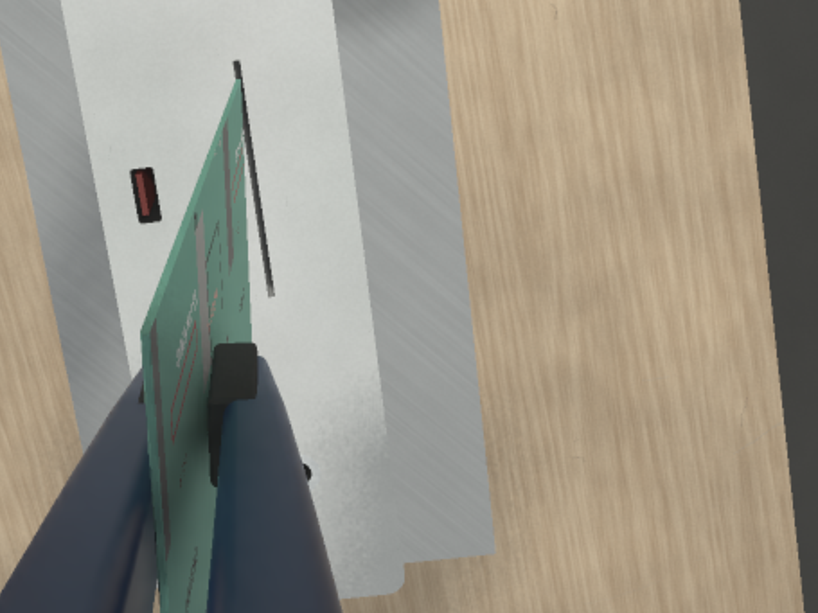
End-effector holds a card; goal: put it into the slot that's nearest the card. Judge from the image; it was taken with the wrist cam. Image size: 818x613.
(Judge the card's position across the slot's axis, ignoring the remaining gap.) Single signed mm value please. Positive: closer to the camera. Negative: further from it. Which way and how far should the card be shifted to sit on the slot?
-1.5
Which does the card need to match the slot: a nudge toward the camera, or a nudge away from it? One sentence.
It needs a nudge away from the camera.
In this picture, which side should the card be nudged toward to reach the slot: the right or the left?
It should be nudged toward the right.
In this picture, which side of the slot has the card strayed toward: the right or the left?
It has strayed toward the left.
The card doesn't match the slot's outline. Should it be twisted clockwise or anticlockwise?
anticlockwise
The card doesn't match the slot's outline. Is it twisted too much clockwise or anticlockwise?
clockwise
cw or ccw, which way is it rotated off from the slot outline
cw
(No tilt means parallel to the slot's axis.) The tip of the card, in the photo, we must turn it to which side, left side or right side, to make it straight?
left
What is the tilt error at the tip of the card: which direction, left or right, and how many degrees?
Right, 3°
